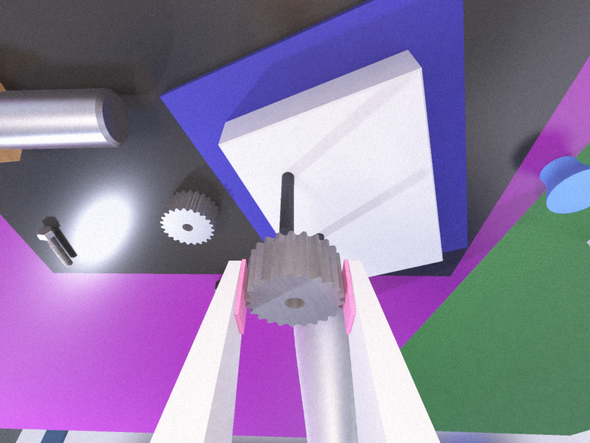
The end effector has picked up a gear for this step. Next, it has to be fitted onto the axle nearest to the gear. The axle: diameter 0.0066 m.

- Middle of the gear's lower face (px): [294, 261]
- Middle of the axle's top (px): [286, 232]
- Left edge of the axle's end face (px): [279, 232]
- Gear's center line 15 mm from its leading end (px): [294, 295]
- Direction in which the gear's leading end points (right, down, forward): [0.00, -0.71, 0.70]
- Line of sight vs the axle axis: 47°
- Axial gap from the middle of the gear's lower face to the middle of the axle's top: 19 mm
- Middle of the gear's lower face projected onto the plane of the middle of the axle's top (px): [294, 225]

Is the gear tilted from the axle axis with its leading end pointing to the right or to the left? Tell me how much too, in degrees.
0°

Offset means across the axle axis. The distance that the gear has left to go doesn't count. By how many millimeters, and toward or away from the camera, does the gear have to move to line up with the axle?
4 mm away from the camera.

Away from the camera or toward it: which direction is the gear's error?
Toward the camera.

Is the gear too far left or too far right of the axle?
right

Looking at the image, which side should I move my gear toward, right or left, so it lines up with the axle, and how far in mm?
Left, 3 mm
